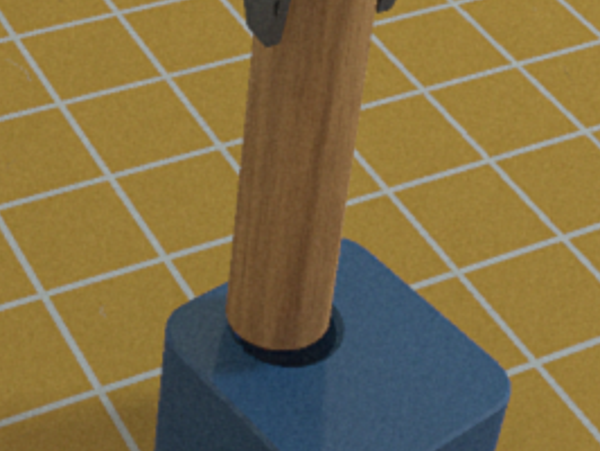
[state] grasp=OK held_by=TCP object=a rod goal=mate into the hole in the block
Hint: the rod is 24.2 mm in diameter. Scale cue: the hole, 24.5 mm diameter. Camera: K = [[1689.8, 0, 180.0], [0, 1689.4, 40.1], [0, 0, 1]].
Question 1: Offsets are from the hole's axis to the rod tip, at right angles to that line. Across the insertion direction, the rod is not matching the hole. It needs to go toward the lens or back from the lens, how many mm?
Back from the lens, 2.1 mm.
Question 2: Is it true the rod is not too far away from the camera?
Yes
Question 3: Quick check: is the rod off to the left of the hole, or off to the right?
It's off to the left.
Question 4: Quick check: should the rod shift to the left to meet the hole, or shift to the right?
It should shift to the right.
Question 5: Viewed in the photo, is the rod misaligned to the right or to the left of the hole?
Left
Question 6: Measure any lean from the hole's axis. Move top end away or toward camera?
toward
